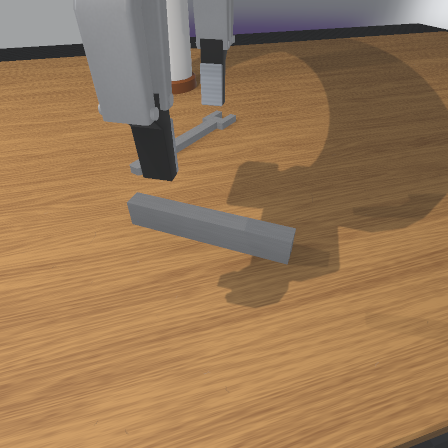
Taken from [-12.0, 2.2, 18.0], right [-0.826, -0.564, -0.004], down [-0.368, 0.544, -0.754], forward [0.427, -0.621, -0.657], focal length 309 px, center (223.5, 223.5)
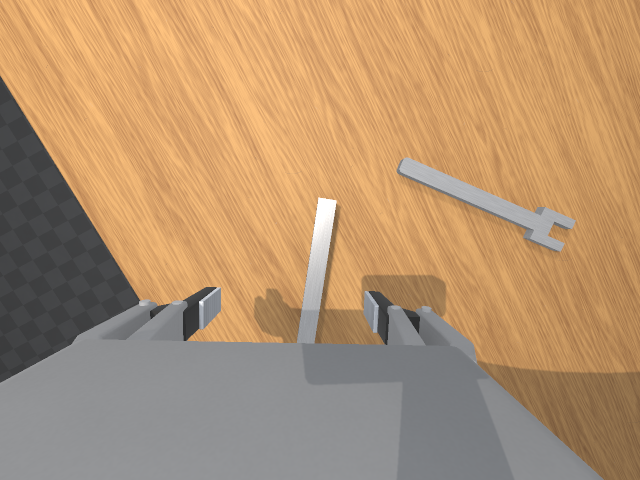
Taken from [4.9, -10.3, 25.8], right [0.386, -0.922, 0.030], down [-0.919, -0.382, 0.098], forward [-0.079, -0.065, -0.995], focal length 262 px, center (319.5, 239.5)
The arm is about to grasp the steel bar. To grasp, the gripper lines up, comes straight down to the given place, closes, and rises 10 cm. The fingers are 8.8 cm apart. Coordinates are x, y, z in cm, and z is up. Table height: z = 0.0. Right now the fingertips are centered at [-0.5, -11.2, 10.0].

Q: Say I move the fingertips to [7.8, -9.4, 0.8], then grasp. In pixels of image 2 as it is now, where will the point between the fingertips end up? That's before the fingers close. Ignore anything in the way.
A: [315, 181]

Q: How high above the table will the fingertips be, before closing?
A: 0.8 cm

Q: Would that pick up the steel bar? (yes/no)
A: no

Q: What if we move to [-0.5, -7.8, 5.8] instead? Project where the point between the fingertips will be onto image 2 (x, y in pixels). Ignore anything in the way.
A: [255, 266]

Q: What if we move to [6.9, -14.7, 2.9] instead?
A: [367, 211]

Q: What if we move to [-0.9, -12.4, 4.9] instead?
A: [308, 289]

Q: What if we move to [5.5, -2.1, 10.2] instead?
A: [184, 148]

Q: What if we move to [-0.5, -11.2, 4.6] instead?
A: [297, 279]

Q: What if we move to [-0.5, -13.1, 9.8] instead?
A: [321, 310]

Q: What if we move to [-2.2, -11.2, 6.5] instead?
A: [287, 306]

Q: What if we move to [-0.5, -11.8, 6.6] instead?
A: [304, 288]
